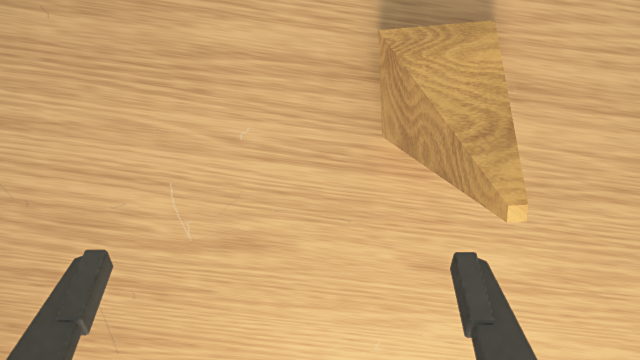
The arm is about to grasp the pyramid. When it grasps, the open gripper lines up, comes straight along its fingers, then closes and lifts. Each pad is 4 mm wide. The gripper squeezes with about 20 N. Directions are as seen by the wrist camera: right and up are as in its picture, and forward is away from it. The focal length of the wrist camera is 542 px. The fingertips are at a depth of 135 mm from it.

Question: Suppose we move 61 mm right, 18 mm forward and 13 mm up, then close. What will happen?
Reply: It's held firmly, and lifts cleanly.

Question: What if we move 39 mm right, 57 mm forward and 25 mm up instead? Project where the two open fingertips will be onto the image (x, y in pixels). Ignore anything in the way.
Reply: (282, 163) and (522, 165)

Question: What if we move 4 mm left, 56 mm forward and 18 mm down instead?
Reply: (161, 285) and (401, 286)

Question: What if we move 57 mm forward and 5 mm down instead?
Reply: (173, 248) and (412, 250)

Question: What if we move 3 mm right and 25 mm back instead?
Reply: (81, 275) and (497, 277)

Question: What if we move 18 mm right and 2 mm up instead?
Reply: (182, 248) and (522, 250)

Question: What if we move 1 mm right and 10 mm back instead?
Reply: (99, 263) and (465, 266)
